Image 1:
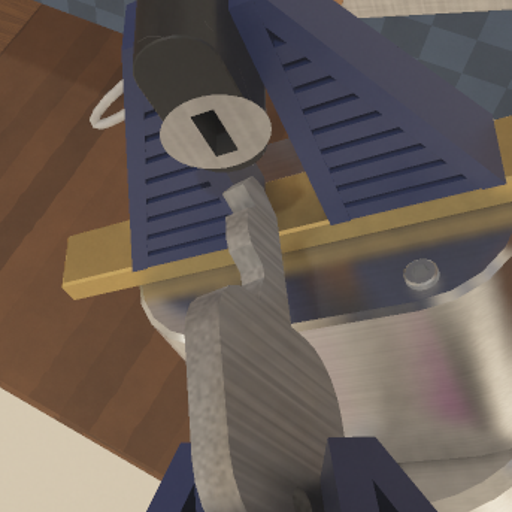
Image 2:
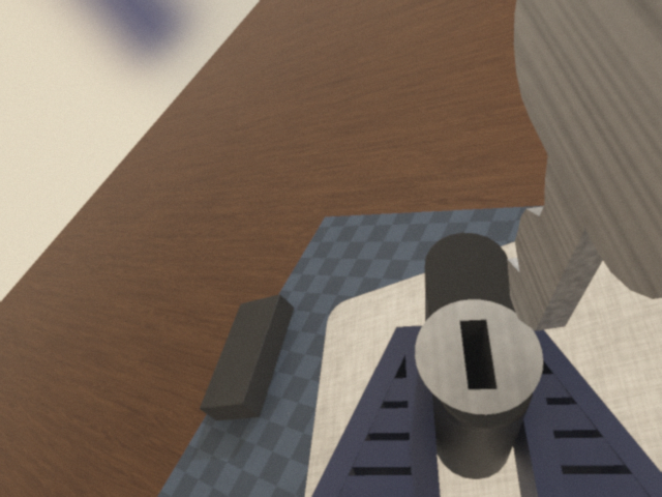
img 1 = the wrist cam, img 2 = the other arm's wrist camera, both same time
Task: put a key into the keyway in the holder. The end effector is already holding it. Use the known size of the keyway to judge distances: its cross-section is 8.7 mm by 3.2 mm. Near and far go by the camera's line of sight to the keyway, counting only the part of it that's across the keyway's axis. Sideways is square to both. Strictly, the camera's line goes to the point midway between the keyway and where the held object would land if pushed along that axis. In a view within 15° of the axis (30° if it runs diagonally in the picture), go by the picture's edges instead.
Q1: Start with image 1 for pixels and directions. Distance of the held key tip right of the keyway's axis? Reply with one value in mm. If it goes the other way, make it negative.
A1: +4
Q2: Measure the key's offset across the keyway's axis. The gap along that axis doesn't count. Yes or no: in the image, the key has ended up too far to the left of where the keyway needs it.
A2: No
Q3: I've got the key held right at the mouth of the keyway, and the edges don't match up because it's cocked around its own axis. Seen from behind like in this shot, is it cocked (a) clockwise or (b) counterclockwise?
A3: b
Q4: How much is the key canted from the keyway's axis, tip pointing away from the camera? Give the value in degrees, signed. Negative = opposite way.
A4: +1
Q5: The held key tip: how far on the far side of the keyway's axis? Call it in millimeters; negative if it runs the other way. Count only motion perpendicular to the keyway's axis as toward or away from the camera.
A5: -2
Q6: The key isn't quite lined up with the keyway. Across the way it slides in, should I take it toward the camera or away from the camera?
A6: away
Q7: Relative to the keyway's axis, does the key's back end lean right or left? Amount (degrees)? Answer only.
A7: right, 4°
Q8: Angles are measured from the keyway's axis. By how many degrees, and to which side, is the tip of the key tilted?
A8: 4° to the left
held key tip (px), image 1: (247, 186)
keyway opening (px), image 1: (214, 133)
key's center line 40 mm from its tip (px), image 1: (283, 504)
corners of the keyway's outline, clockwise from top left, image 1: (190, 116), (213, 108), (238, 149), (216, 156)
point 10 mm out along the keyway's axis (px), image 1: (214, 194)
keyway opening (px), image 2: (477, 353)
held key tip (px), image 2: (527, 306)
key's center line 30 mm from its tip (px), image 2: (641, 42)
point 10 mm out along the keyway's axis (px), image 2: (484, 311)
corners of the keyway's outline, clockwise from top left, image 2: (459, 320), (486, 319), (497, 389), (468, 390)
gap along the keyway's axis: 10 mm
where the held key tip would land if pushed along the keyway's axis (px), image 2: (515, 350)
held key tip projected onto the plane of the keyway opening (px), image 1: (245, 122)
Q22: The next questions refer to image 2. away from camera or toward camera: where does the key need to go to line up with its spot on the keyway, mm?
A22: toward camera, 2 mm
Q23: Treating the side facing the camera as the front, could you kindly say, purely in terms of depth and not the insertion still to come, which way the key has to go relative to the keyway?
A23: Toward the front
